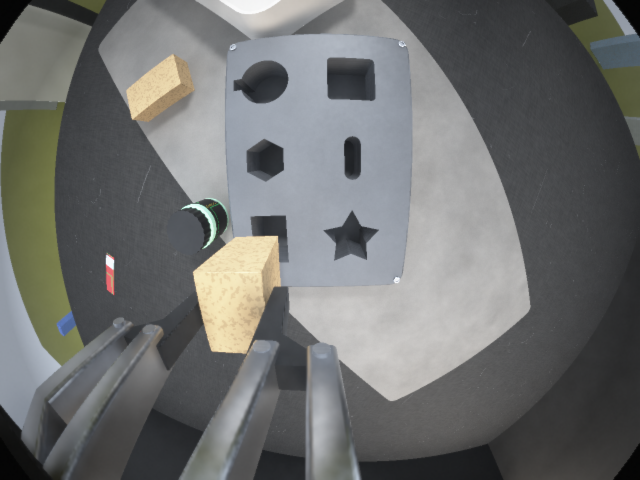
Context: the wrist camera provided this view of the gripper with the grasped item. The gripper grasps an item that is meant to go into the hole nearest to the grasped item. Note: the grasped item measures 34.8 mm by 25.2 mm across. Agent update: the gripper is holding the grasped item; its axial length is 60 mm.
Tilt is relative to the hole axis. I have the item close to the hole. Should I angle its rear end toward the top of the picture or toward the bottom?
Bottom
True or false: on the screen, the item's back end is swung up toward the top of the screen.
True
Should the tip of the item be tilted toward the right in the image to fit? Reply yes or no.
yes
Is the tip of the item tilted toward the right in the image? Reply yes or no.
no
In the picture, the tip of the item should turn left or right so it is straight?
right
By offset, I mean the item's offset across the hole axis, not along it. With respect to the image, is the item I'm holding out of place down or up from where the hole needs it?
down
